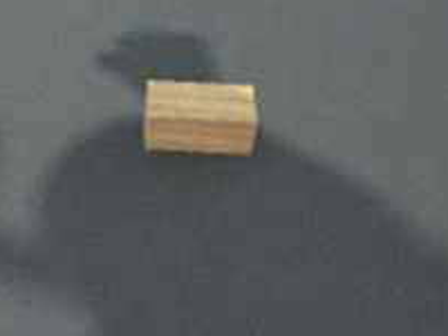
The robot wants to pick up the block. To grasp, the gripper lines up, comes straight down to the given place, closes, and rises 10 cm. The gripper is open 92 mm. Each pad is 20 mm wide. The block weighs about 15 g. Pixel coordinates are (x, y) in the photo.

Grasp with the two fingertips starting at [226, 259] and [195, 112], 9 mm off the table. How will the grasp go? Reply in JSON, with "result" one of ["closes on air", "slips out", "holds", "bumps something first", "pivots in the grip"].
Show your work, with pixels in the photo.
Way in: a finger hits the block at [177, 93].
Answer: {"result": "bumps something first"}
